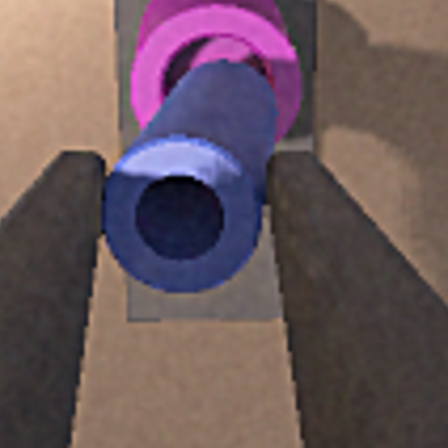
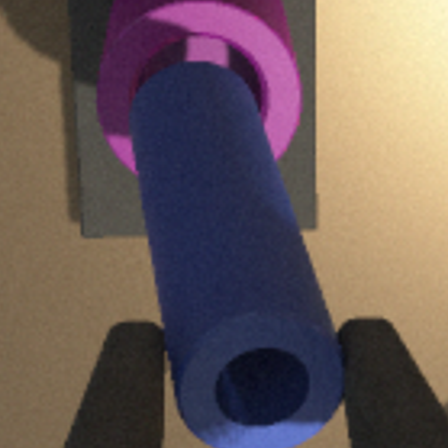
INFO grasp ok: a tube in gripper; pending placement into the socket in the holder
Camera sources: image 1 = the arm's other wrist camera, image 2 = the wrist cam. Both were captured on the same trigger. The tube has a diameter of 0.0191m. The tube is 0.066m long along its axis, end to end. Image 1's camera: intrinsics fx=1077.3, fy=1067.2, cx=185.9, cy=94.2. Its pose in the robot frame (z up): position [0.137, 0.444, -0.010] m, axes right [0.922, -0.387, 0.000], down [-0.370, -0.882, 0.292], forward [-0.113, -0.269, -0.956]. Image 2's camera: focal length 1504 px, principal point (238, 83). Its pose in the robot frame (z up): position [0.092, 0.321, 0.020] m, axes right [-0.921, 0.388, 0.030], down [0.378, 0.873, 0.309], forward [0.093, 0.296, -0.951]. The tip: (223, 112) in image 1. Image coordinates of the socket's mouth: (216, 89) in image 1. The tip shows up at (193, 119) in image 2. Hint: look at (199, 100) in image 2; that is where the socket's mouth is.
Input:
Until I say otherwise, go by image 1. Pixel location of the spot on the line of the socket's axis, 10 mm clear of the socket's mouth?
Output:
(218, 105)
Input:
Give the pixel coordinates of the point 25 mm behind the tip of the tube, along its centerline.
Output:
(210, 142)
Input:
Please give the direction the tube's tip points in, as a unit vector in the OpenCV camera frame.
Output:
[0.11, -0.17, 0.98]
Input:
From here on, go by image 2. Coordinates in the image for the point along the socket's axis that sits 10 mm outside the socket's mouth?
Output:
(199, 121)
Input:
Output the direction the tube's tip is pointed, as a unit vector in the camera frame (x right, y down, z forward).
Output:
[-0.14, -0.42, 0.90]
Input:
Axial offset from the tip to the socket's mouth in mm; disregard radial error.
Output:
11.6 mm
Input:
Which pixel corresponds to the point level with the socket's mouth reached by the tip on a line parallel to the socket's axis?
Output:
(192, 94)
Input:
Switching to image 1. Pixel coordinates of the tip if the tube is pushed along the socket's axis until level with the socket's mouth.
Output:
(221, 93)
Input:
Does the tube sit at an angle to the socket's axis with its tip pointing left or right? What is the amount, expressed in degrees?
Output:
6° right
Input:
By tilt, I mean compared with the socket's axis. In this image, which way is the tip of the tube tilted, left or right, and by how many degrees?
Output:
Right, 6 degrees
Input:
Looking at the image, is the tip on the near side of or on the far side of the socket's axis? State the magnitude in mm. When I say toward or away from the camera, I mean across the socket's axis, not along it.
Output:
1.0 mm to the far side
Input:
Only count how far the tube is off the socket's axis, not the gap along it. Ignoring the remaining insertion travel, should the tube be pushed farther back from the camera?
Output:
No.
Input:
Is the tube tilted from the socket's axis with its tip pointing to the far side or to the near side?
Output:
Far side
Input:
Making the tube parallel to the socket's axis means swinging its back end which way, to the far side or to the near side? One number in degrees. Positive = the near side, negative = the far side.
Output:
-8
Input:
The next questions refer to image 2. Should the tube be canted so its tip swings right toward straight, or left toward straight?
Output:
Right
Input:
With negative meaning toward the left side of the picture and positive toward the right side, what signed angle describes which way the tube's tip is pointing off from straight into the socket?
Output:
-6°
